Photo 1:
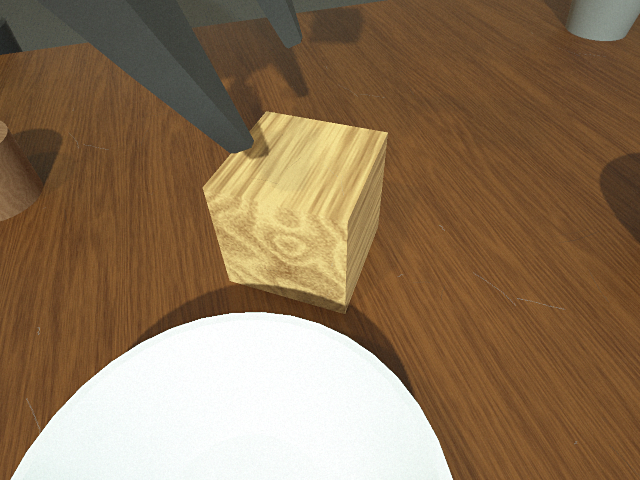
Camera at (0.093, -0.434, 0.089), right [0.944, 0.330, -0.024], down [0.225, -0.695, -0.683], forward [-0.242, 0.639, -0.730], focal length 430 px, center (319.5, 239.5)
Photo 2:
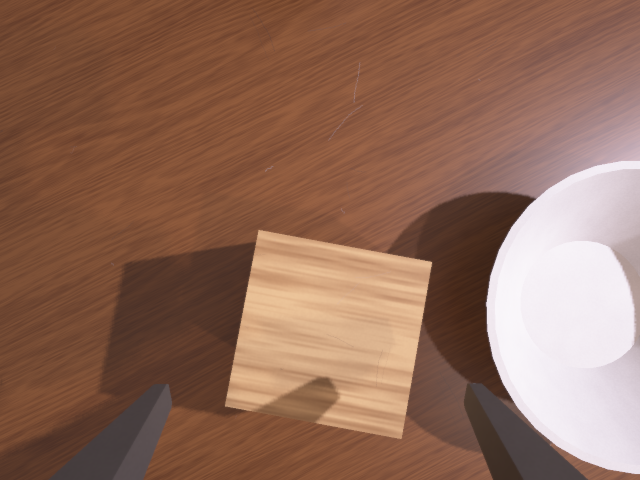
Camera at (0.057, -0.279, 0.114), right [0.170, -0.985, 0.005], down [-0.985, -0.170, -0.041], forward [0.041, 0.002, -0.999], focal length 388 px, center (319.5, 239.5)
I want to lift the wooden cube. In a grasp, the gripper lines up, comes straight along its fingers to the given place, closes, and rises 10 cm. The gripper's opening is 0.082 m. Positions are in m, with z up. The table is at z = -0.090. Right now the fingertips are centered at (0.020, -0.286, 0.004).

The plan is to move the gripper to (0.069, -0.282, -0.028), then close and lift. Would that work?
No
